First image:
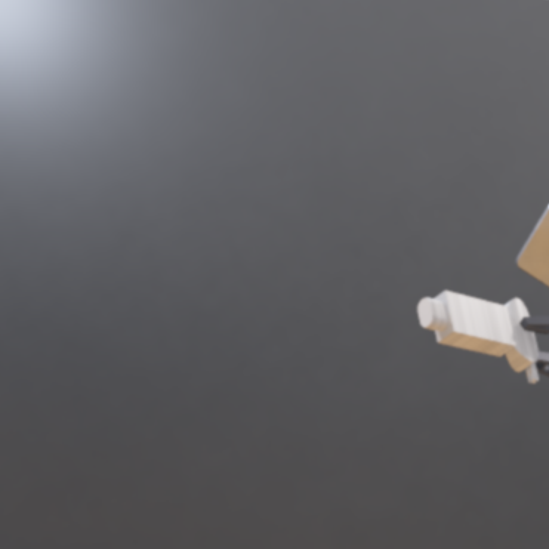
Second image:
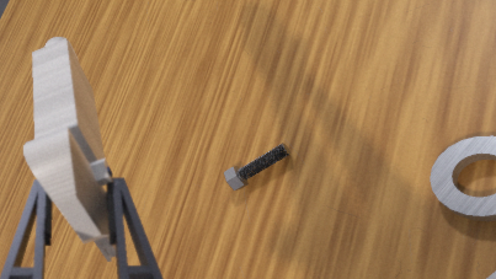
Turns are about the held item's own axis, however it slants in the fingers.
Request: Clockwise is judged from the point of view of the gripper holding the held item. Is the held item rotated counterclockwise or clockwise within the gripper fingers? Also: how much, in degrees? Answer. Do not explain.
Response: 22° counterclockwise

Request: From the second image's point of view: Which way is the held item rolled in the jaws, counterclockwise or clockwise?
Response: counterclockwise

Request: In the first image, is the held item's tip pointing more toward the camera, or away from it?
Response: toward
